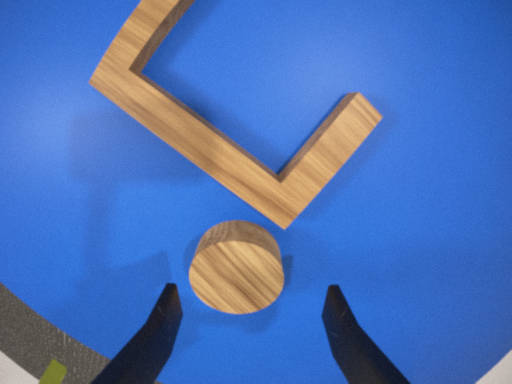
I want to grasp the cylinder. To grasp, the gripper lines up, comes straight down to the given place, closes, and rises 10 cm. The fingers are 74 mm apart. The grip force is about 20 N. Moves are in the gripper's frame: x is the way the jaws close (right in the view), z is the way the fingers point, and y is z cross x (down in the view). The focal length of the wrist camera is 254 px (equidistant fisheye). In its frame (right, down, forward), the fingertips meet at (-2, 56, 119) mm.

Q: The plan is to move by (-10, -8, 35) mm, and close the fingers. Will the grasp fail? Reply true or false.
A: false
